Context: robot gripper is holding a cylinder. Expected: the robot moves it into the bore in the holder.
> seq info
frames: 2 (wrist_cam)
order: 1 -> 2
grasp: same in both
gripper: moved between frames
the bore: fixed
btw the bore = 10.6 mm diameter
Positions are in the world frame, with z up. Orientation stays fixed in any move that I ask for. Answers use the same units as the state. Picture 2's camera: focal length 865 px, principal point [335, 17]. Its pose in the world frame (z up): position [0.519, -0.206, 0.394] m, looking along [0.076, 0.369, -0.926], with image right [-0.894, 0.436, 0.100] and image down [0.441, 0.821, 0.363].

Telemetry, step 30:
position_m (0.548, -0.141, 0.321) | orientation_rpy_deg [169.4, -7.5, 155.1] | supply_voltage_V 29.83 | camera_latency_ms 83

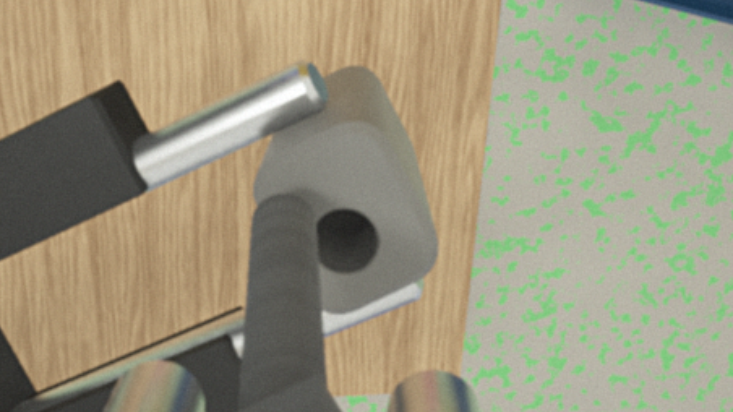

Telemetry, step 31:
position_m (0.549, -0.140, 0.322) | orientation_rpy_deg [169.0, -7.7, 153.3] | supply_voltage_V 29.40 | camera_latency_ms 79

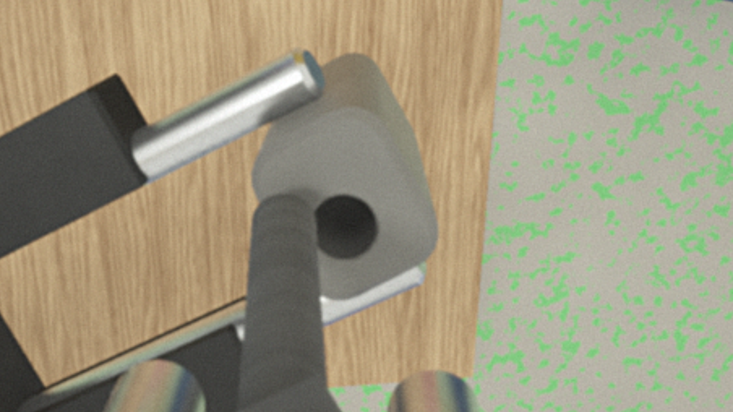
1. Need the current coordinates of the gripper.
(0.549, -0.140, 0.322)
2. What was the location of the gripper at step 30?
(0.548, -0.141, 0.321)
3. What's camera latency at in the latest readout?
79 ms
